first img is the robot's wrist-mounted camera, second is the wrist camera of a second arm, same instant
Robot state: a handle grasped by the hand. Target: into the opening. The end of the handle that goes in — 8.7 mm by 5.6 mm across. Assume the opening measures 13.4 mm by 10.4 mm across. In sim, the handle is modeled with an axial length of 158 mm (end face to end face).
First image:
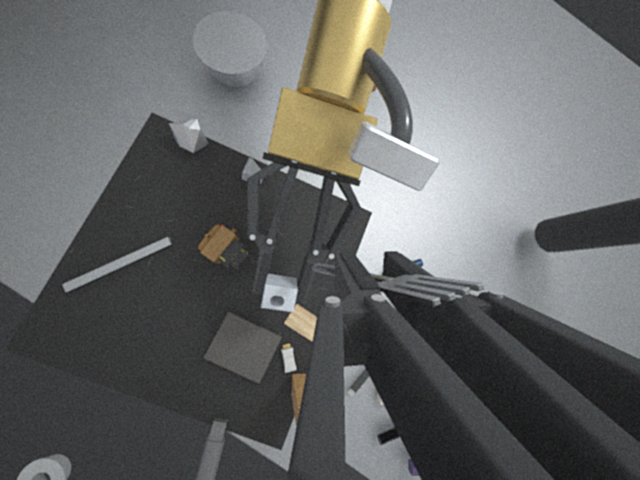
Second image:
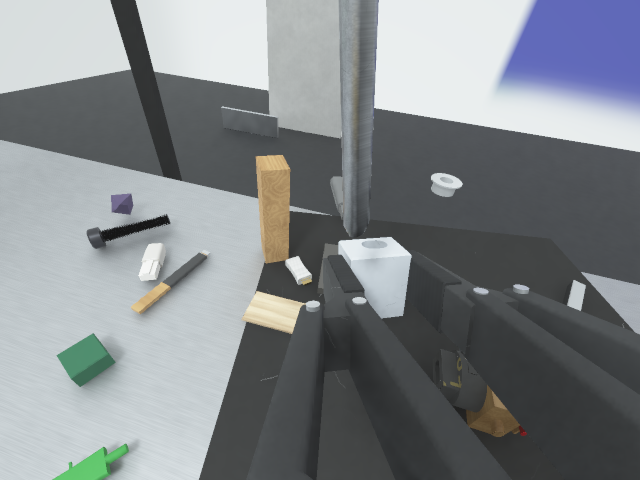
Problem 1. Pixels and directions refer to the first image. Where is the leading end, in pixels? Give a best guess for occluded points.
[315, 267]

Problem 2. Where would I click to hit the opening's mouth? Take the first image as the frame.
[277, 301]

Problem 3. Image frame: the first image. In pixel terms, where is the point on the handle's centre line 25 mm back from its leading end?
[324, 268]

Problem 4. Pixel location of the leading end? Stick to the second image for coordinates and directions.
[356, 233]

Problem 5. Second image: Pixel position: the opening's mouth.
[374, 244]

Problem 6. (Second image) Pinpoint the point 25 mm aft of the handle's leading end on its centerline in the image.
[357, 157]

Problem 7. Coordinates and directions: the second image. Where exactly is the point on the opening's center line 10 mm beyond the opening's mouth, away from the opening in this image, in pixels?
[376, 225]

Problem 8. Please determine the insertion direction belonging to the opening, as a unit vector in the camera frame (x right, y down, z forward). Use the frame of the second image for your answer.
[0.00, 0.92, 0.38]

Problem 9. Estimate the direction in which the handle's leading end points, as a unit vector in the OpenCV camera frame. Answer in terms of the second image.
[0.07, 0.80, 0.60]

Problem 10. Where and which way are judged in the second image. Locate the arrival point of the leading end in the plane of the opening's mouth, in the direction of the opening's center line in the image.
[352, 297]

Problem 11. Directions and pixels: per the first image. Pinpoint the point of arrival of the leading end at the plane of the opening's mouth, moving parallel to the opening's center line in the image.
[312, 260]

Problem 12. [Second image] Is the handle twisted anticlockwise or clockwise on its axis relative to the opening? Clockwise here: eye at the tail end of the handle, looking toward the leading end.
Anticlockwise

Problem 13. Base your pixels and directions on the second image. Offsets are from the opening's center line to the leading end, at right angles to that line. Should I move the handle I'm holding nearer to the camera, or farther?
I should move it farther.

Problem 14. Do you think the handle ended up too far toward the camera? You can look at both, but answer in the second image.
Yes

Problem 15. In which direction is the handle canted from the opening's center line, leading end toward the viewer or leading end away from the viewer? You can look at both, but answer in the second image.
Away

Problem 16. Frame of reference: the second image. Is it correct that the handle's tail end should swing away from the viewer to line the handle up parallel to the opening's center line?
Yes

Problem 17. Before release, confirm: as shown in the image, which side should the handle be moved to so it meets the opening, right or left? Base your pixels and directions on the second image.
Right

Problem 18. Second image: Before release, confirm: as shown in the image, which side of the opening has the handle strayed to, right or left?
Left

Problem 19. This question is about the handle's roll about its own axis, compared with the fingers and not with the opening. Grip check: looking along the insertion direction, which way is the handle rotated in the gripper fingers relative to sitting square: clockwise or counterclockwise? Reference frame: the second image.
Counterclockwise

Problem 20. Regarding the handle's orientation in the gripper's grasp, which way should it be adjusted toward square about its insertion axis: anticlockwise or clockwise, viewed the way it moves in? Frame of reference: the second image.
Clockwise

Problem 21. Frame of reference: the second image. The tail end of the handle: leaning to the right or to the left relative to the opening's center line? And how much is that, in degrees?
Left, 1.5 degrees

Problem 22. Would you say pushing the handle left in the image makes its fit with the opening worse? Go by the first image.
No
